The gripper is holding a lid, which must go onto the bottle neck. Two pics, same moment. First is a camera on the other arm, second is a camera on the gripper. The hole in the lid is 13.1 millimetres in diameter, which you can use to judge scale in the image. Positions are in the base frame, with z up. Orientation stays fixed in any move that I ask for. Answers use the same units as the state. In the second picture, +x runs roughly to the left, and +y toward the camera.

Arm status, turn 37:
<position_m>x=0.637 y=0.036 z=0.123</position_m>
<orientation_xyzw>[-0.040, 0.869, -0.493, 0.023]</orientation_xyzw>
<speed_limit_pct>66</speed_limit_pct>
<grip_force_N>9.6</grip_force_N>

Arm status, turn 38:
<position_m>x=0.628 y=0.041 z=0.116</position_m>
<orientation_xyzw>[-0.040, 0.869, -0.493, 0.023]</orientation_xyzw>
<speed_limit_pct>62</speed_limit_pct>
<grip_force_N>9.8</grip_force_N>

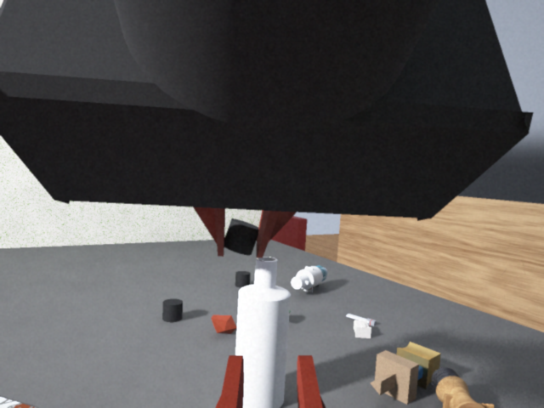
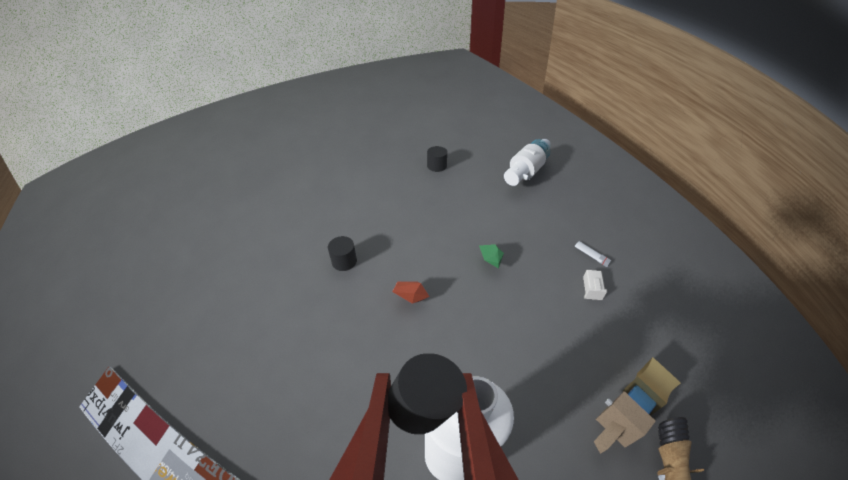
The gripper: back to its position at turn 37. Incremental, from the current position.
x=0.009 y=-0.005 z=0.007
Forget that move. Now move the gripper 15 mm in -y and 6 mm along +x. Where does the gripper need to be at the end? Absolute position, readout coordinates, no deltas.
x=0.634 y=0.026 z=0.116
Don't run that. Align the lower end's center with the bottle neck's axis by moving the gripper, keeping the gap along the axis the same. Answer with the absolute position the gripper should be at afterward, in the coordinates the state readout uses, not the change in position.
x=0.611 y=0.034 z=0.116
